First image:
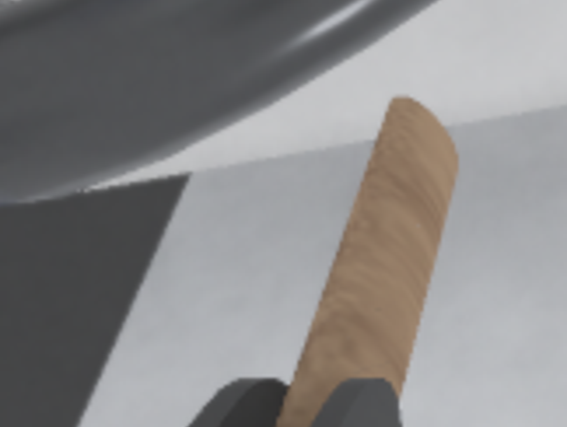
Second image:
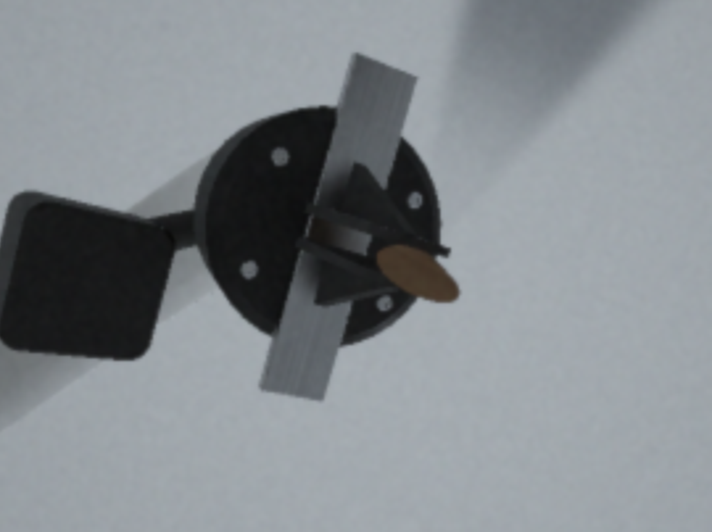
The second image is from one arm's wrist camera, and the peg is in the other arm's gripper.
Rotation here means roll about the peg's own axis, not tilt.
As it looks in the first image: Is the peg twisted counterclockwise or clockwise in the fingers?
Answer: Counterclockwise
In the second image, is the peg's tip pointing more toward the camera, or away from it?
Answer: Toward
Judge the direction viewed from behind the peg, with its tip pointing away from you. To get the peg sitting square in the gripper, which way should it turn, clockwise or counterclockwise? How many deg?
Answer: Clockwise, 11.8 degrees
